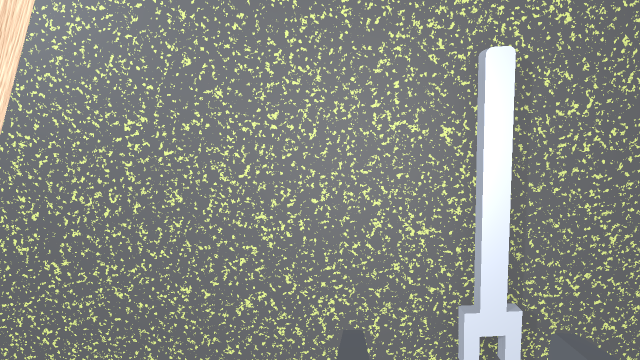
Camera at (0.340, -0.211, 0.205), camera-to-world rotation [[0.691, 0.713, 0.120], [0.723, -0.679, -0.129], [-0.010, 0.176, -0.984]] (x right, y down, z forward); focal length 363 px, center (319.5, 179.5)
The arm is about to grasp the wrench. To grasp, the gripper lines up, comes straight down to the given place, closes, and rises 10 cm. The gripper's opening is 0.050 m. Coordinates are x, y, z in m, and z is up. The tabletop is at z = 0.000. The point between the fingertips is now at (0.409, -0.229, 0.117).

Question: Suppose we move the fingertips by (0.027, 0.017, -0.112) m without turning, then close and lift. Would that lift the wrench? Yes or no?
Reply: No
